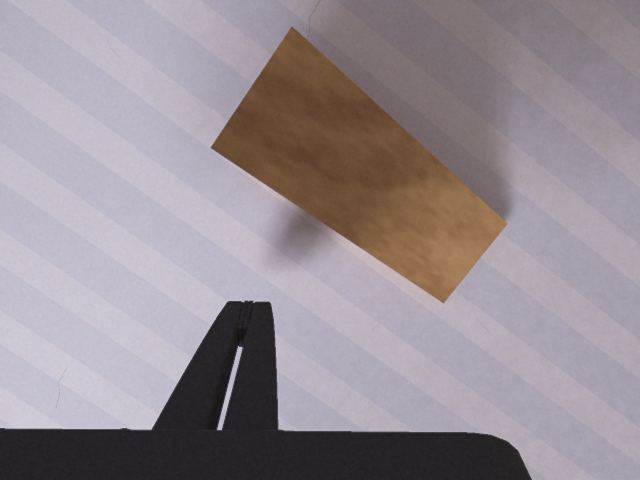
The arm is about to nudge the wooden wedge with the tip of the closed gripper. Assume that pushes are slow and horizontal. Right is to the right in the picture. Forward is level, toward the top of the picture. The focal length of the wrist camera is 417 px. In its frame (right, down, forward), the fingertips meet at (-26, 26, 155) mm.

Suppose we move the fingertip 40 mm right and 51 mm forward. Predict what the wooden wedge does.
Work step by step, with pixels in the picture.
The push goes from (249, 309) to (359, 169).
In the picture, it goes mostly up.
The center of mass is at (346, 166).
The push's line passes right of the center of mass.
Pushing up, right of the center of mass, turns it counterclockwise.
Answer: It slides, and turns counterclockwise by about 30° (seen from above).

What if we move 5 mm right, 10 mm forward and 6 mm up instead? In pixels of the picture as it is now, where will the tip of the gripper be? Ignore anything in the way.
(261, 286)

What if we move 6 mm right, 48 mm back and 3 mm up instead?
(266, 432)
